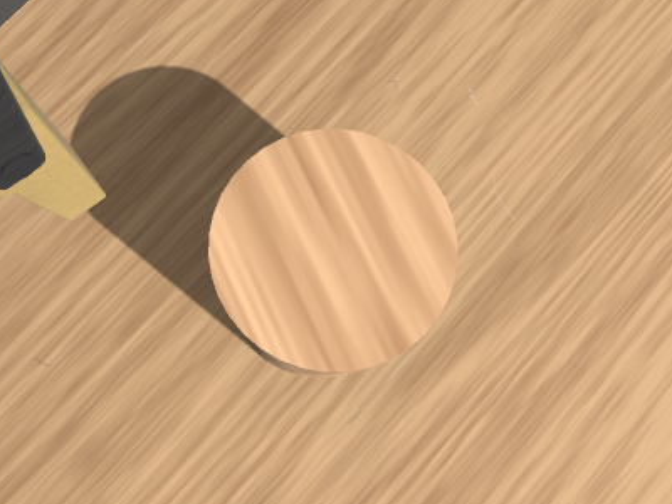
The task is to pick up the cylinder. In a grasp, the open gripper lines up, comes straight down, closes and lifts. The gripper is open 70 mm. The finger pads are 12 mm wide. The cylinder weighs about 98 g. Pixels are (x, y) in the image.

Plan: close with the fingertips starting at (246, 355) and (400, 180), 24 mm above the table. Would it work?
Yes
